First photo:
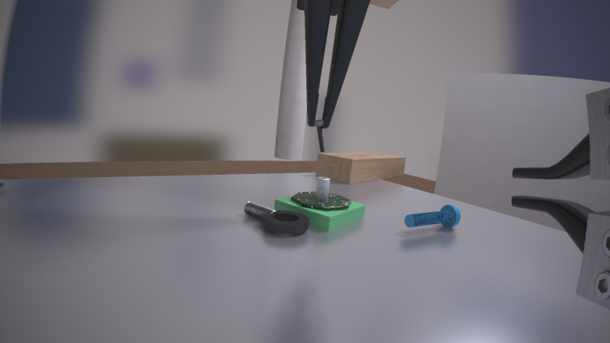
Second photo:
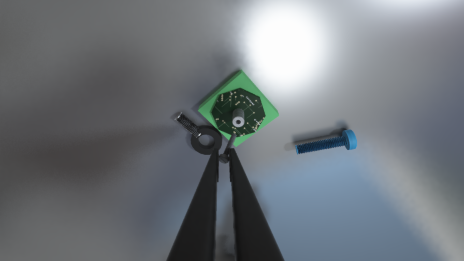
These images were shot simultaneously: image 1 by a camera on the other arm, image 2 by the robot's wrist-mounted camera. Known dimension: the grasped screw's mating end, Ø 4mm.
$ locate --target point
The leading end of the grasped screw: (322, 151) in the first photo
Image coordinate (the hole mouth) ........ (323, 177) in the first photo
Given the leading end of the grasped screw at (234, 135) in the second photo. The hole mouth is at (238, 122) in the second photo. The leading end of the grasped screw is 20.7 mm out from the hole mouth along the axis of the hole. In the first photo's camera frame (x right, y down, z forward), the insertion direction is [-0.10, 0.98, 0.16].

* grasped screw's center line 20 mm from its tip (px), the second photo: (225, 155)
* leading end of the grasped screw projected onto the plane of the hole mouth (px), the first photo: (320, 177)

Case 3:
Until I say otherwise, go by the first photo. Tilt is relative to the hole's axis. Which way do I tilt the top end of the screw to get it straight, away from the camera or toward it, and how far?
Away from the camera, 20 degrees

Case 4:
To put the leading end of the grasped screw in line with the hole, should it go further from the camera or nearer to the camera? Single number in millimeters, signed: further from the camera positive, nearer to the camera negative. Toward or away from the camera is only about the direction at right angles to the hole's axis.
1.0
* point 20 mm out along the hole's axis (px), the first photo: (326, 152)
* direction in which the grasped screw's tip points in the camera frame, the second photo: [0.32, -0.69, 0.65]
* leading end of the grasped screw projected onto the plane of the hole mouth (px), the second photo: (234, 122)

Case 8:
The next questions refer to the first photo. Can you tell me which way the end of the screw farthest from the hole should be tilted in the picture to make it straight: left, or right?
Right

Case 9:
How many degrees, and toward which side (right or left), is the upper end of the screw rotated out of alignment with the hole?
12° to the left
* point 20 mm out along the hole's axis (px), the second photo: (238, 134)
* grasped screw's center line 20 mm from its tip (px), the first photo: (319, 127)
